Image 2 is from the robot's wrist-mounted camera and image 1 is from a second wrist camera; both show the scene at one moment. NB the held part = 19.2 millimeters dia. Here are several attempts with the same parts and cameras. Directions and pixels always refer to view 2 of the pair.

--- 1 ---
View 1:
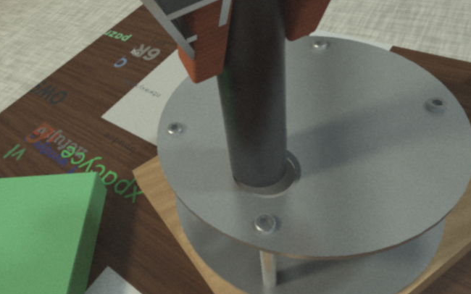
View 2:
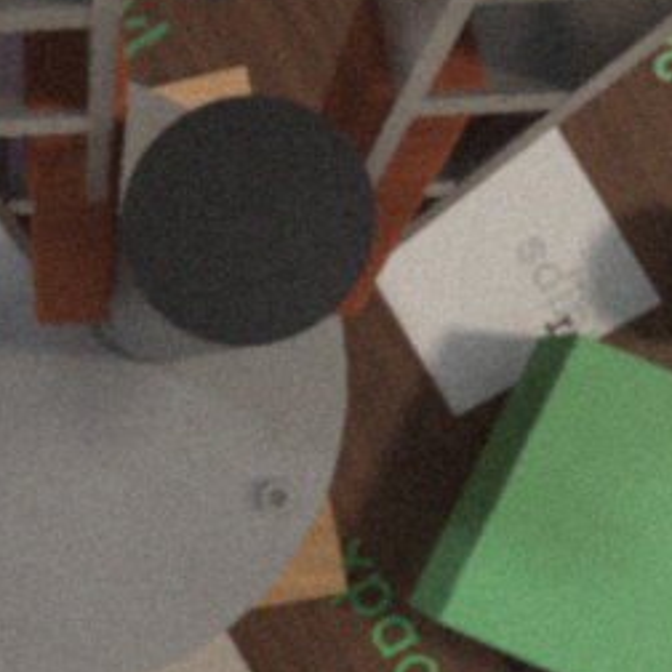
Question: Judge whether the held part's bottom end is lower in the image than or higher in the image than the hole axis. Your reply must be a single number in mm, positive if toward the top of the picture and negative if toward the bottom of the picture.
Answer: -1.7

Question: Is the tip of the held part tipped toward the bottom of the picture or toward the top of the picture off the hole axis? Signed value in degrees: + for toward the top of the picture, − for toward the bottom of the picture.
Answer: 0
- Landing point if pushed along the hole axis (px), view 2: (159, 306)

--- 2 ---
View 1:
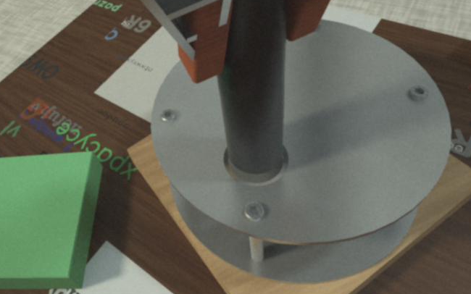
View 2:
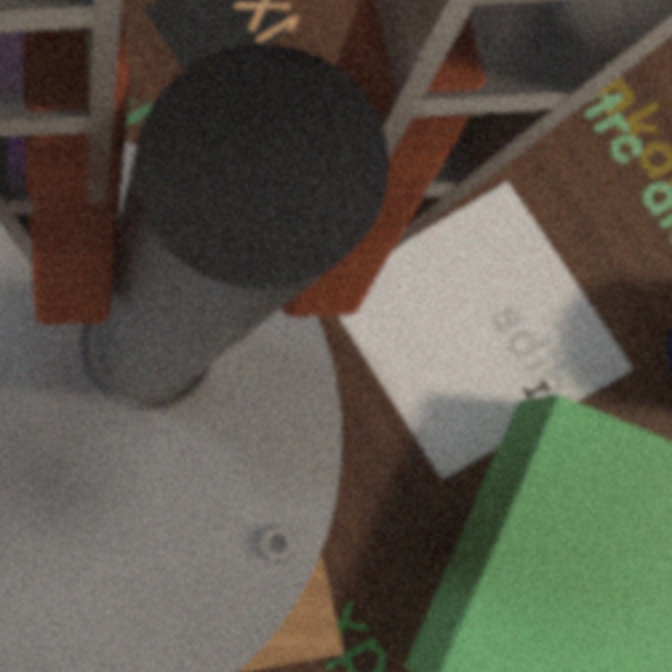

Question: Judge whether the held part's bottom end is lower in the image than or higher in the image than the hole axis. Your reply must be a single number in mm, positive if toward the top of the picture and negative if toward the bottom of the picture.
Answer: 0.0

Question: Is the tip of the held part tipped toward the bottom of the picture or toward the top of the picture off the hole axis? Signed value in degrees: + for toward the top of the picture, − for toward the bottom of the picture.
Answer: 0
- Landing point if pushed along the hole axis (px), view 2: (146, 344)

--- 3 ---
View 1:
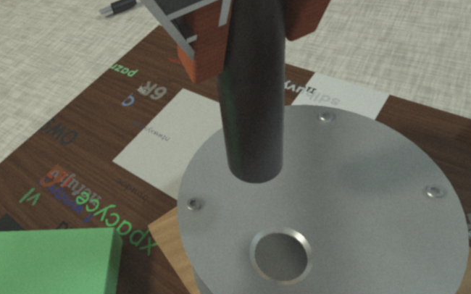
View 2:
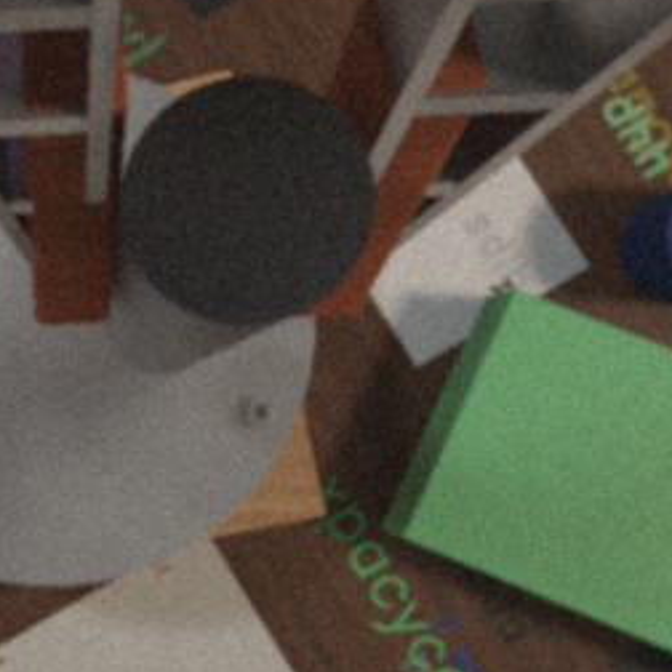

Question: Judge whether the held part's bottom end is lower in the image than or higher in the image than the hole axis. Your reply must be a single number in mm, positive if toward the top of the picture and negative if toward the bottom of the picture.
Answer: -18.2

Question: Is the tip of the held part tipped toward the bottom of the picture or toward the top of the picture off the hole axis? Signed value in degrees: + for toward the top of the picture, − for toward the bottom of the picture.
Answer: 0
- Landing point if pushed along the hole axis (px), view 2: (148, 336)

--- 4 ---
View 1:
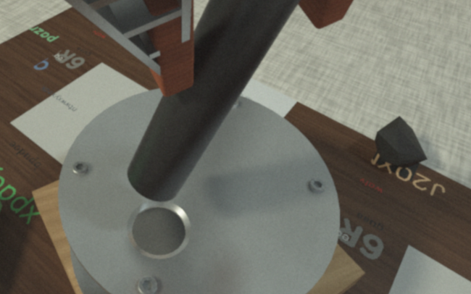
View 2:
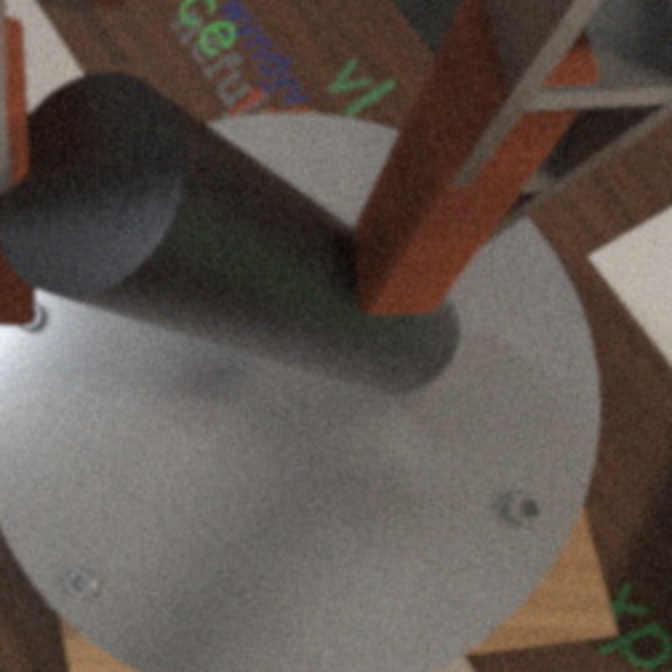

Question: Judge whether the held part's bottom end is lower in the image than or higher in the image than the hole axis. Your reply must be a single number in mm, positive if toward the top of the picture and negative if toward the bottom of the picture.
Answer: -7.0
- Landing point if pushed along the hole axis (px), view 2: (384, 353)

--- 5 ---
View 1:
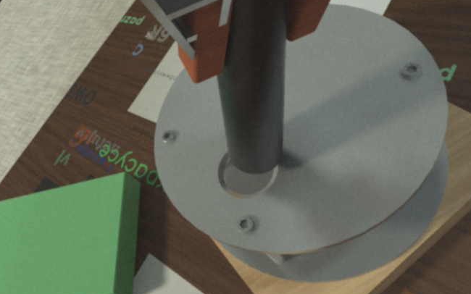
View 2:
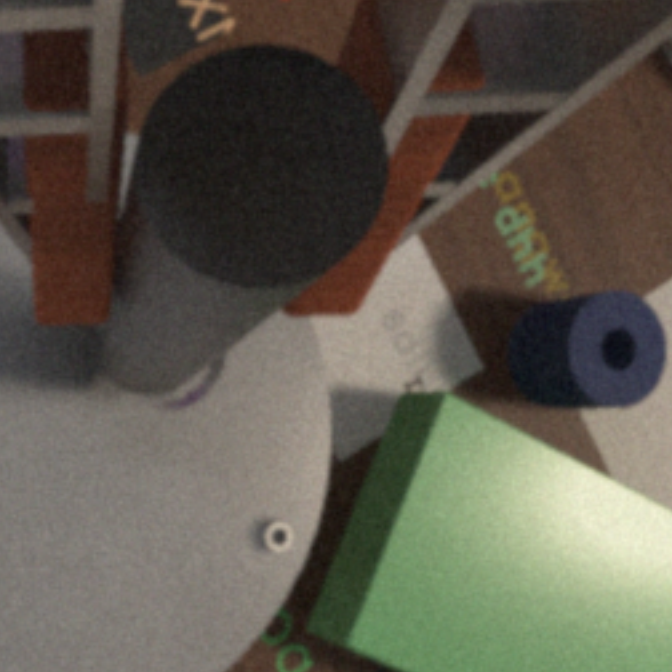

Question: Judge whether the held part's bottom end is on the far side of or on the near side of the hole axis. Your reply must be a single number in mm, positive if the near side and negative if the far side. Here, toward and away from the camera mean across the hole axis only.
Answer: +6.1

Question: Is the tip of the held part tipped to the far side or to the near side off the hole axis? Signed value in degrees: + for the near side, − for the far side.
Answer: -16
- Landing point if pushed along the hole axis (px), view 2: (133, 344)

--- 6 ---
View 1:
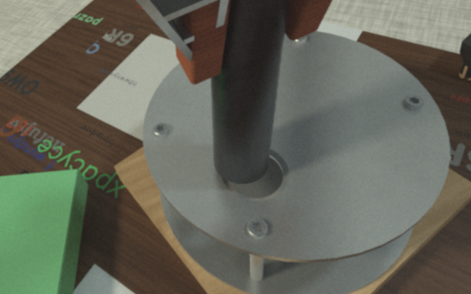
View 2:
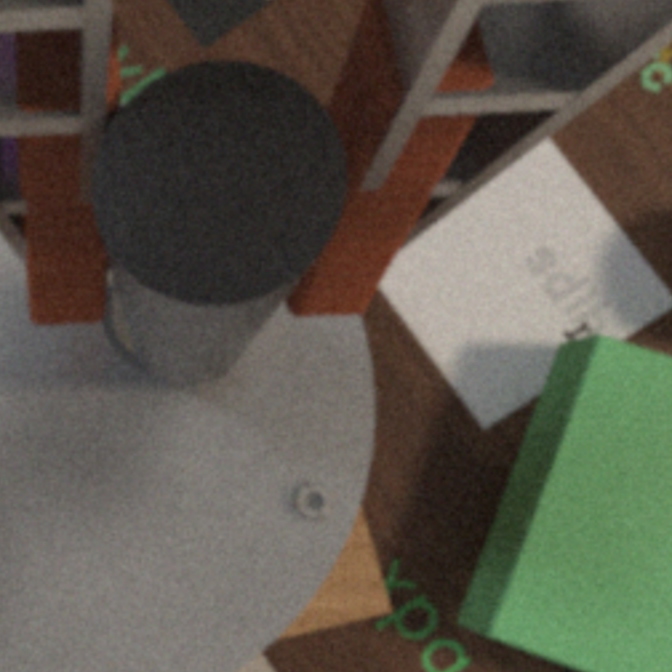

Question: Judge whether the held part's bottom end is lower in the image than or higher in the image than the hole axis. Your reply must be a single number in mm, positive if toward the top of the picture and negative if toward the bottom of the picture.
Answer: -4.3

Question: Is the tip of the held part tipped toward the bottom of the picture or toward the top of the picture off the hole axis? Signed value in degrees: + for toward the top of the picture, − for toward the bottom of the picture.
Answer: +1
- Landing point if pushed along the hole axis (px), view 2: (186, 332)
